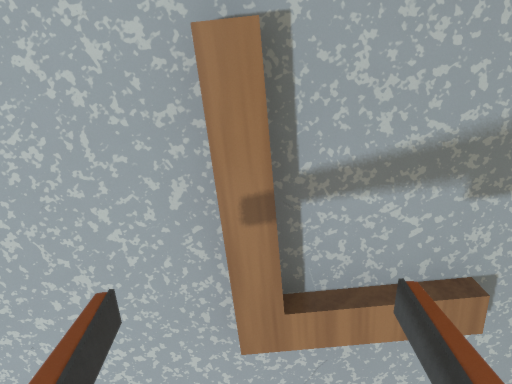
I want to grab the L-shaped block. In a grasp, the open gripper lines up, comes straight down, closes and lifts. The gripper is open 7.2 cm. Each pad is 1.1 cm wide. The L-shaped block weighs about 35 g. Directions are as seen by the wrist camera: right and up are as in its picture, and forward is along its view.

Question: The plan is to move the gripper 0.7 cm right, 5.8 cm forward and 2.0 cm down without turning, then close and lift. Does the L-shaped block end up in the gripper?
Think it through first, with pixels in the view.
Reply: Open fingertips: (188, 309) and (357, 303)
Their height above the table: 1.0 cm
Way in: a finger hits the L-shaped block at (360, 307).
Answer: No.
